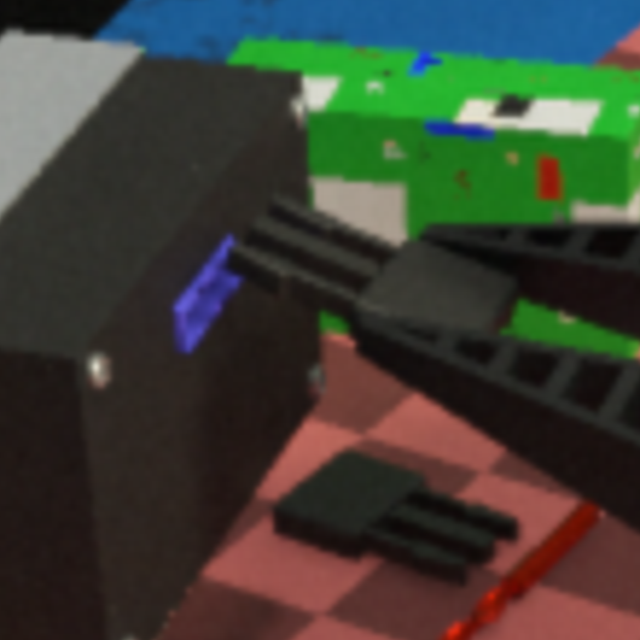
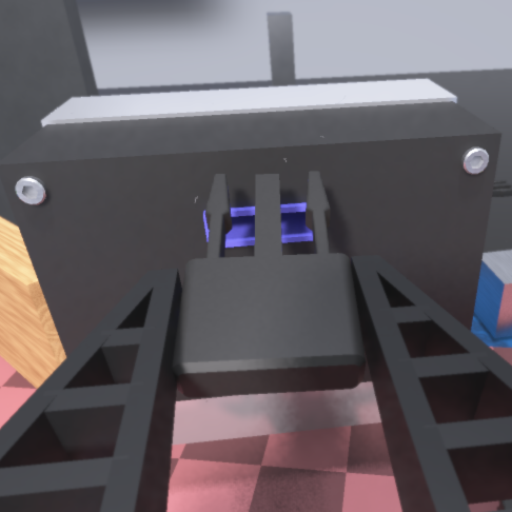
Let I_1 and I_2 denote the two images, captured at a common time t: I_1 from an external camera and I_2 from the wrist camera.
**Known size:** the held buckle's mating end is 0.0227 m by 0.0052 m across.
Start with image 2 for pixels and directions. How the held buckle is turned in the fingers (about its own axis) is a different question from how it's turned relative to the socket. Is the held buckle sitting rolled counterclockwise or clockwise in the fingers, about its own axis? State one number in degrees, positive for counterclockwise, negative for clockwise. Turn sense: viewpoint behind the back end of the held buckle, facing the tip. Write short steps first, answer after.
Across its tip, its midline runs from (216, 185) to (319, 182)
Square in the fingers, that would run from (215, 185) to (319, 182)
So it's rolled about 0°
=> 0

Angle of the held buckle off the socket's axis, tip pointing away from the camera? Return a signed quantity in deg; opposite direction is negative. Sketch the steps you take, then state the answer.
If it were straight, the held buckle would be seen about 20° from end-on
It's seen about 36° from end-on
Its back end leans 36 - 20 = 16° away from the camera, so its tip points toward the camera
=> -16

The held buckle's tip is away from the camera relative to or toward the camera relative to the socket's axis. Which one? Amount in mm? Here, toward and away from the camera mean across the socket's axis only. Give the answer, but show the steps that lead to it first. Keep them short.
Image 2: tip at (268, 183), socket at (264, 227)
Image 1: tip at (250, 232), socket at (212, 295)
Let g be the gap along the axis, d the offset away from image 2's camera, and s the offset to the right in image 2
s ≈ 1.5 mm
In image 2 it looks -8.4 mm out along the axis: 0.41 g + 0.91 d - 0.01 s = -8.4
In image 1 it looks 5.1 mm out along the axis: 0.93 g + 0.19 d + 0.31 s = 5.1
Solving: g = 7.6 mm, d = -12.6 mm
=> Toward, 12.6 mm

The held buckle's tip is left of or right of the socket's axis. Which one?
Right

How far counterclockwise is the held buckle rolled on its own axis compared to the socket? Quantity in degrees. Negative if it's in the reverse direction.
-1

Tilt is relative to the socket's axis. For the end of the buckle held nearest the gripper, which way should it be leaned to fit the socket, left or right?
right

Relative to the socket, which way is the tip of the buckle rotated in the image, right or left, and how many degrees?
Right, 3 degrees
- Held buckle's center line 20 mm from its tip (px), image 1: (354, 276)
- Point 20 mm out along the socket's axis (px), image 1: (319, 309)
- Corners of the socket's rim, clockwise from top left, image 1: (235, 248), (238, 278), (188, 344), (185, 313)
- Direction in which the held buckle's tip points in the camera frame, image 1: [-0.90, -0.40, 0.19]
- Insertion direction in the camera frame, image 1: [-0.93, -0.16, 0.33]
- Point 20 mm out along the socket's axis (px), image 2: (267, 270)
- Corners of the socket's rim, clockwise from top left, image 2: (209, 218), (316, 210), (317, 235), (213, 243)
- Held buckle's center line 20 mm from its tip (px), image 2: (269, 252)
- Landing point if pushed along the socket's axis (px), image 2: (266, 171)
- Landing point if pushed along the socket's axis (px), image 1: (210, 227)

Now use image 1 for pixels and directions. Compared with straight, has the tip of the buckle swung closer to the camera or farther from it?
closer
